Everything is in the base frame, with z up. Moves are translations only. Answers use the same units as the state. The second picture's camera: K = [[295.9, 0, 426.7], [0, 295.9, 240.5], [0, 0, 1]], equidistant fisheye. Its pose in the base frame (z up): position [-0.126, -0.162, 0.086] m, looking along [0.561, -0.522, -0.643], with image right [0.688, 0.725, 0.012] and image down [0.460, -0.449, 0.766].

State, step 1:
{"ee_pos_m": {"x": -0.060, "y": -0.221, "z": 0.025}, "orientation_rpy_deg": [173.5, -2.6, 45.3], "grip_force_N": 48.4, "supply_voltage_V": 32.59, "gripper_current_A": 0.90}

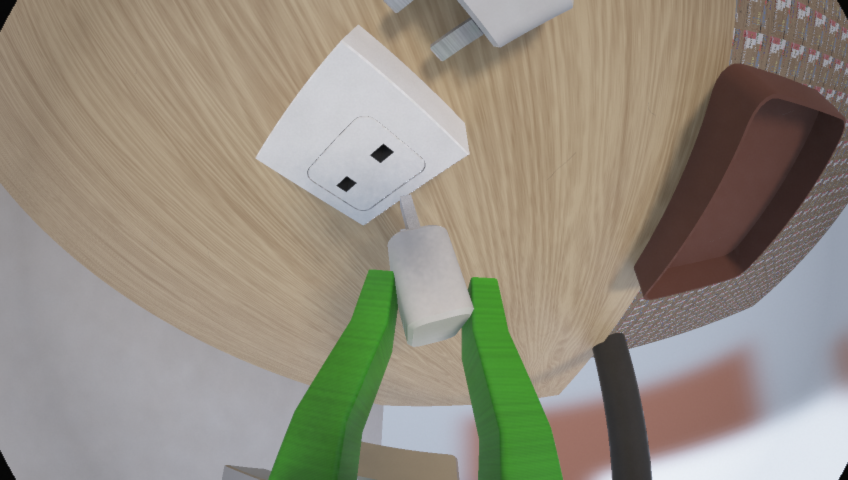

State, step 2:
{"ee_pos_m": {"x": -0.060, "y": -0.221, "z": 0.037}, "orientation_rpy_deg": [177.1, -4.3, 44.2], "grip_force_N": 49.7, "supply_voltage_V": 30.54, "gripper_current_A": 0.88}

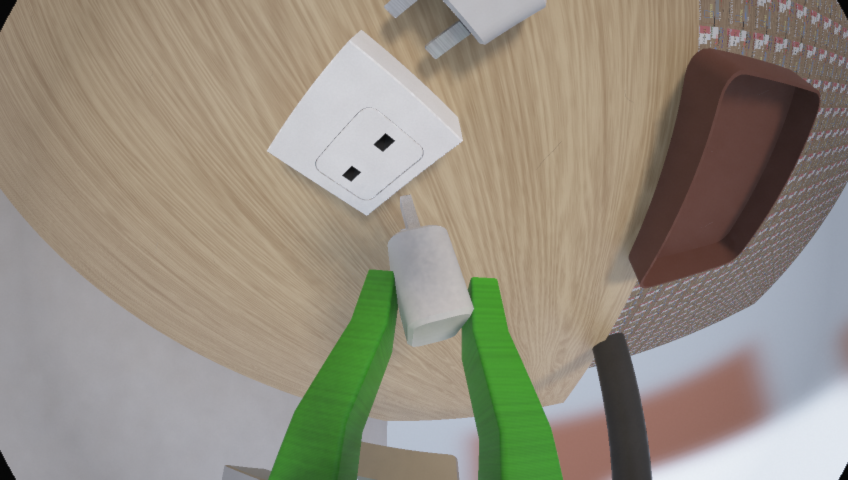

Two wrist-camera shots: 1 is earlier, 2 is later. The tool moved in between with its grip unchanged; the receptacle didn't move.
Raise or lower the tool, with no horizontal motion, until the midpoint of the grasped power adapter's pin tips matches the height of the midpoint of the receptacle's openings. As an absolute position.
{"x": -0.060, "y": -0.221, "z": 0.016}
